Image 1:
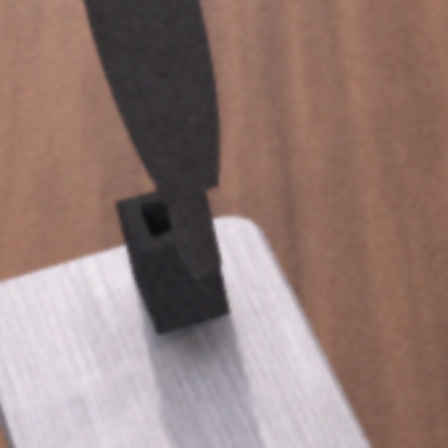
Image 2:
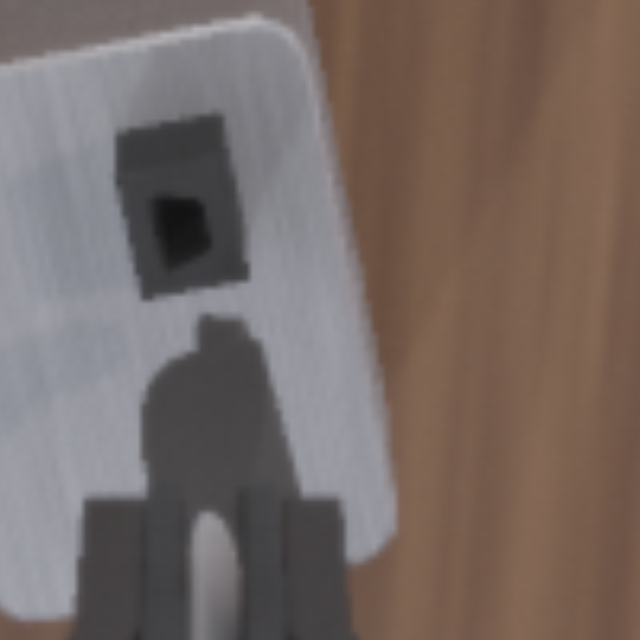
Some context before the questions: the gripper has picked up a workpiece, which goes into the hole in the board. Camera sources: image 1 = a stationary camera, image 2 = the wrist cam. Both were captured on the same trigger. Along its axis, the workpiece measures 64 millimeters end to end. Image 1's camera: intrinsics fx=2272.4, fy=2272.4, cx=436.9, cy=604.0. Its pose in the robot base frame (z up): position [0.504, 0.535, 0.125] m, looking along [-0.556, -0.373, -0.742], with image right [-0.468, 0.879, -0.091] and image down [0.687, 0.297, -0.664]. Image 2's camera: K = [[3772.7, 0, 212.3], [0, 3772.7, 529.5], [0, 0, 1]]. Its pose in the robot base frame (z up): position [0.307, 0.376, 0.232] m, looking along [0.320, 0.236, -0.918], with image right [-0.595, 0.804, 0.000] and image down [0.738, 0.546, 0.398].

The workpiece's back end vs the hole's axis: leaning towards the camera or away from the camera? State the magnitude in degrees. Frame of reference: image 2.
Towards, 4°
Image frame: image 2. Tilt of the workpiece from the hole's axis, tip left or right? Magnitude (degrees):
Right, 1°
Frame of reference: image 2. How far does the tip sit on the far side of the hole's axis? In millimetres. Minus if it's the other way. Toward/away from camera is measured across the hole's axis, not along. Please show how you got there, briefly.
Image 2: tip at (227, 343), hole at (181, 230)
Image 1: tip at (202, 261), hole at (163, 216)
Let g be the gap along the axis, d the offset away from image 2's camera, and s the offset to the right in image 2
s ≈ 3.1 mm
In image 2 it looks 7.5 mm out along the axis: 0.32 g + 0.95 d - 0.02 s = 7.5
In image 1 it looks -4.7 mm out along the axis: 0.8 g - 0.6 d - 0.05 s = -4.7
Solving: g = 0.2 mm, d = 7.9 mm
So: +7.9
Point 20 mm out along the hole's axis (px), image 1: (121, 33)
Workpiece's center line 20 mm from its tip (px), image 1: (156, 69)
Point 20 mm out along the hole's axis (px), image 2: (178, 336)
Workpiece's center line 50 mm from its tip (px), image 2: (213, 611)
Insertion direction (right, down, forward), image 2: [0.00, -0.40, 0.92]
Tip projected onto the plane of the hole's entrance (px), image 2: (227, 342)
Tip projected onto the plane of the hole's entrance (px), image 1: (202, 264)
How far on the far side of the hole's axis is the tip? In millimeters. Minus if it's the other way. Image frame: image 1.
-8.1
